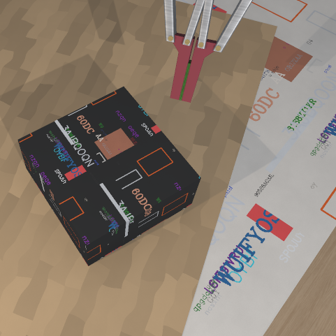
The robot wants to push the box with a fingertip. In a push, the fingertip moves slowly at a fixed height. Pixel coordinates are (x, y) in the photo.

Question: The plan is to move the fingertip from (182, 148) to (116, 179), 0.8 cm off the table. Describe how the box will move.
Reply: It slides along with almost no turn.
